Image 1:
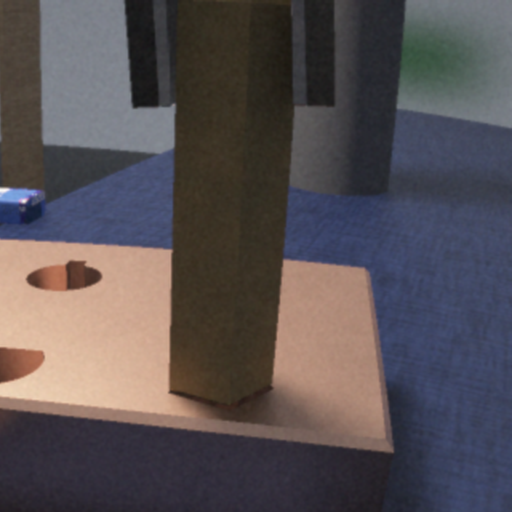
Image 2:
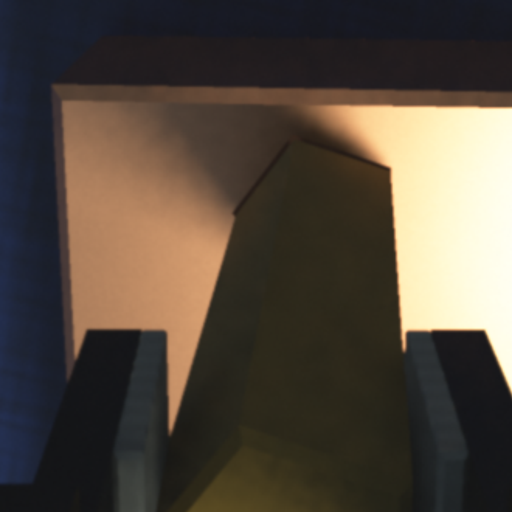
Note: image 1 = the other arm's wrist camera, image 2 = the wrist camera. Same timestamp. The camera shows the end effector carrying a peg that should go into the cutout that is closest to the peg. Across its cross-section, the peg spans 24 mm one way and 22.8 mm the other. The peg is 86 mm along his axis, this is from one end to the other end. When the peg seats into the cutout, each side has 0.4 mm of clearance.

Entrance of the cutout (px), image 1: (218, 382)
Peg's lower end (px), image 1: (217, 381)
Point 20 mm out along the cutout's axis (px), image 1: (223, 302)
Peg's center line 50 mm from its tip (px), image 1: (228, 168)
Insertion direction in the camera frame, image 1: [-0.02, 0.85, 0.53]
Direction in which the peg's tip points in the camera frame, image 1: [-0.02, 0.85, 0.53]
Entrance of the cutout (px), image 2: (319, 215)
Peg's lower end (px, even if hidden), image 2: (320, 215)
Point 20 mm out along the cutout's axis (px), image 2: (313, 265)
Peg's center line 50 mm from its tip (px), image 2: (305, 368)
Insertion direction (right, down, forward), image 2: [0.08, -0.29, 0.95]
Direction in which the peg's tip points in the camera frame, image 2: [0.08, -0.29, 0.95]
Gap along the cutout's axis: 0 mm
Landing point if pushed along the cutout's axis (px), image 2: (320, 215)
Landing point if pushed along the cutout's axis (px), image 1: (217, 382)

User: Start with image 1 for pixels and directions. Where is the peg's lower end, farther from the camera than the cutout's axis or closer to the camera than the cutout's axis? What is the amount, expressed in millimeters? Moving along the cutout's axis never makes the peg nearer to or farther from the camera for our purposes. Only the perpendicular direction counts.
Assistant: 0 mm

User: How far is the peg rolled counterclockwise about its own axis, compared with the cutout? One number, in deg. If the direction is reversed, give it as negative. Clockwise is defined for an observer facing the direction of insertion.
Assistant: 0.0
